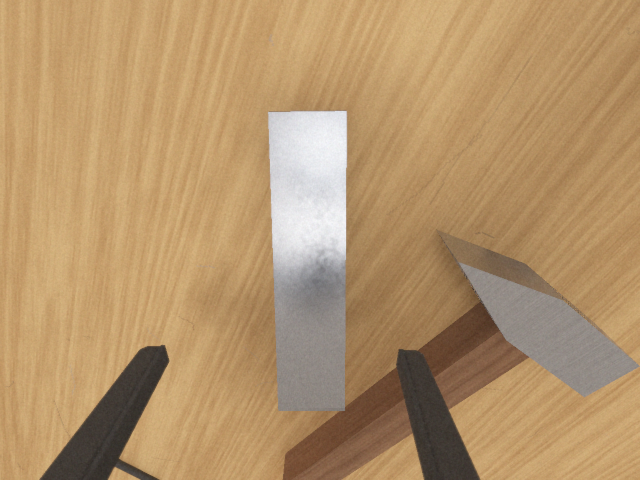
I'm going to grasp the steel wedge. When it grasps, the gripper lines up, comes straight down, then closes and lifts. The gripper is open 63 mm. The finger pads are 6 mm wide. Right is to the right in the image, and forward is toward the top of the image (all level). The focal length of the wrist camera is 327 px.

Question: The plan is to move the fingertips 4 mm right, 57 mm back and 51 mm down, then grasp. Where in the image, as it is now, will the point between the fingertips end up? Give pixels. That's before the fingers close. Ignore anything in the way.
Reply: [307, 356]

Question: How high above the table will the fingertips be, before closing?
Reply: 18 mm

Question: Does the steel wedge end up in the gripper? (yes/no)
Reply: yes
